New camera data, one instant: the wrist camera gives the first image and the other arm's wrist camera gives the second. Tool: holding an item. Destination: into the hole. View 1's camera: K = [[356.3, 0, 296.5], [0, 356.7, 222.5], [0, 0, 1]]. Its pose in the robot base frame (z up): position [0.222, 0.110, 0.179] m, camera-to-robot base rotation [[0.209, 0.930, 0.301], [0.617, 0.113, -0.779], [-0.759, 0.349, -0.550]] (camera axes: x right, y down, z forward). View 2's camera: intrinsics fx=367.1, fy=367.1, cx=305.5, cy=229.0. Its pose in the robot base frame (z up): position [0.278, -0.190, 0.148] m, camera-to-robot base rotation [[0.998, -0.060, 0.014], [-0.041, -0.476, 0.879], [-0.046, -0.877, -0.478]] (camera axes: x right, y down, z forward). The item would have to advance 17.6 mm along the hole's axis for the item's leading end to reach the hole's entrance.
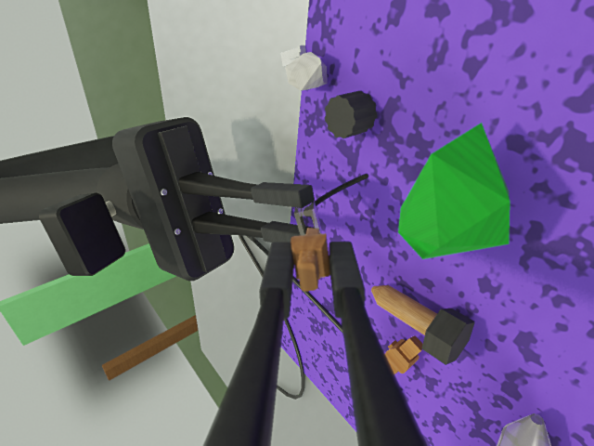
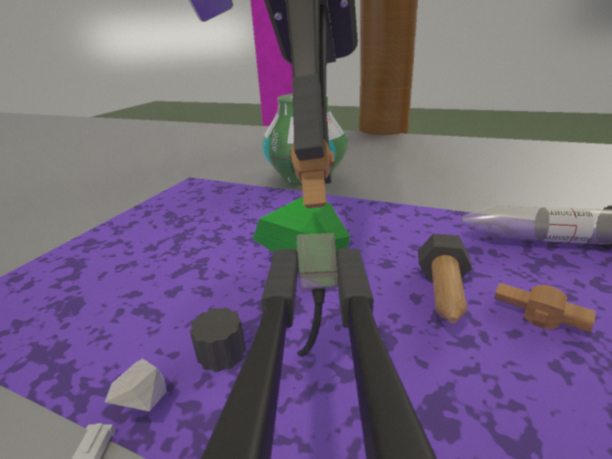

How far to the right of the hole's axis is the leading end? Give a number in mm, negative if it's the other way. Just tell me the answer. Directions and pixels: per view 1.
+3.6
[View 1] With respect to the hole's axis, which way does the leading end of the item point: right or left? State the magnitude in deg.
4° right
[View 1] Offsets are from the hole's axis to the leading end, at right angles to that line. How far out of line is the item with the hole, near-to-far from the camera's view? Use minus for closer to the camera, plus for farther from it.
+1.0 mm
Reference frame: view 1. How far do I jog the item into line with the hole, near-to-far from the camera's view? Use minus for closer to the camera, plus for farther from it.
-1.0 mm
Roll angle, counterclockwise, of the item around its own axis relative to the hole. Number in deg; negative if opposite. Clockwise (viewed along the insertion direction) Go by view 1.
-8
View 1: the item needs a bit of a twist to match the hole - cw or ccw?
ccw
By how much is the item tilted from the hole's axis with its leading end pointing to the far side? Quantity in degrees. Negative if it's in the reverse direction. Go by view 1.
0
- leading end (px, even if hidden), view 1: (314, 237)
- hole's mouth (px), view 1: (307, 224)
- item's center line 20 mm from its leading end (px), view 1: (311, 251)
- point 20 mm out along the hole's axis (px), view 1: (307, 236)
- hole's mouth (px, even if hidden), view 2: (314, 237)
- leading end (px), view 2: (315, 205)
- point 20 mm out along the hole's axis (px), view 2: (311, 198)
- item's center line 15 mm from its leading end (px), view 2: (312, 177)
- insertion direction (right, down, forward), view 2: [0.06, 0.94, -0.34]
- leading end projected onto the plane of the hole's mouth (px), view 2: (318, 240)
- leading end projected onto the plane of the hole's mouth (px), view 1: (314, 226)
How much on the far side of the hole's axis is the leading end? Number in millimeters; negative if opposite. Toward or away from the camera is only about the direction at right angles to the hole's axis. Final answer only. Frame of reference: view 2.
+3.4
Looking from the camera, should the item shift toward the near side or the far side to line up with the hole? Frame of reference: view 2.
Near side
